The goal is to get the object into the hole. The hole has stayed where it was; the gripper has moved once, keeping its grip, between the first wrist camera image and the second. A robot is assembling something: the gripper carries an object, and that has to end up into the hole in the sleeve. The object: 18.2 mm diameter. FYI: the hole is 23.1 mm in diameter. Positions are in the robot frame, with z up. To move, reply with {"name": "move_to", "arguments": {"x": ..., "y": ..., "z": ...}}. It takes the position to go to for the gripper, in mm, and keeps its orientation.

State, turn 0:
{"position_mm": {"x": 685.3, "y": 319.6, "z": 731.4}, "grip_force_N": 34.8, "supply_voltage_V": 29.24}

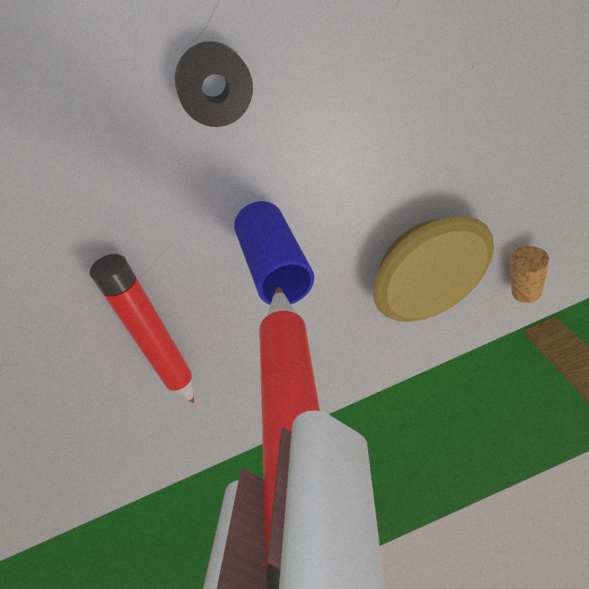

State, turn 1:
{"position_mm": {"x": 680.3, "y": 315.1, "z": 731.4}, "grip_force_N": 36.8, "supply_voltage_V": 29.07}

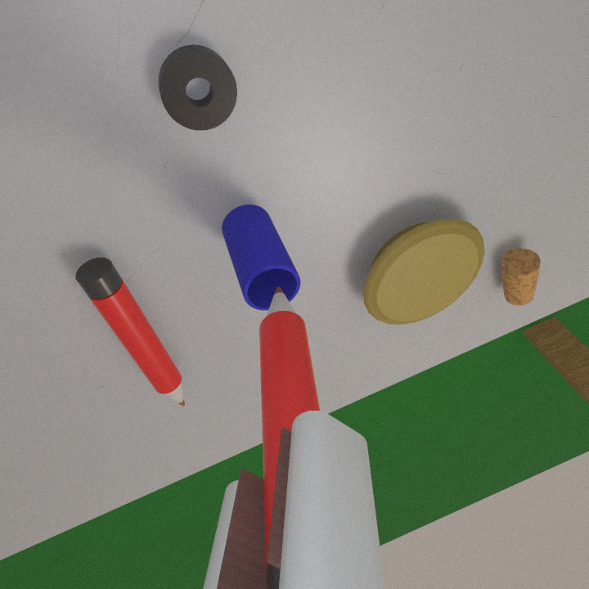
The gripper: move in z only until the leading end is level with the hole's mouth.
{"name": "move_to", "arguments": {"x": 680.3, "y": 315.1, "z": 729.8}}
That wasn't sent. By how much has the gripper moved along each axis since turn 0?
{"x": -5.0, "y": -4.5, "z": 0.0}
